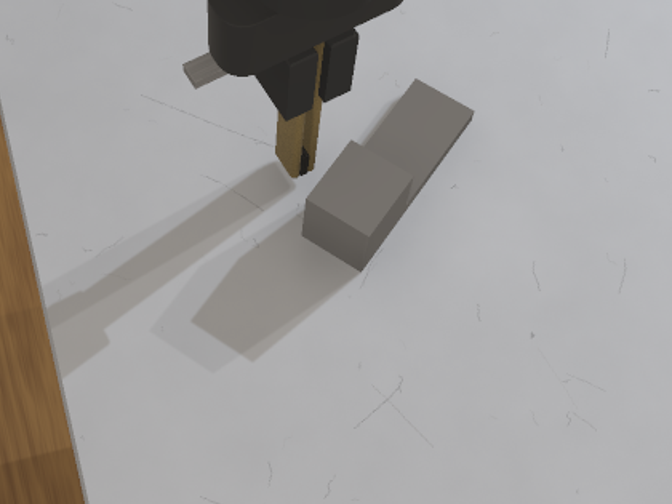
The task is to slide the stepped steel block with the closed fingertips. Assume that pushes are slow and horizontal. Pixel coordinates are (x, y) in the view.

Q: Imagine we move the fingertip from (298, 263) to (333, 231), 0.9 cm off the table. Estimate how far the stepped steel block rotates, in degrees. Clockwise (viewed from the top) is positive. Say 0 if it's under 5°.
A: 0
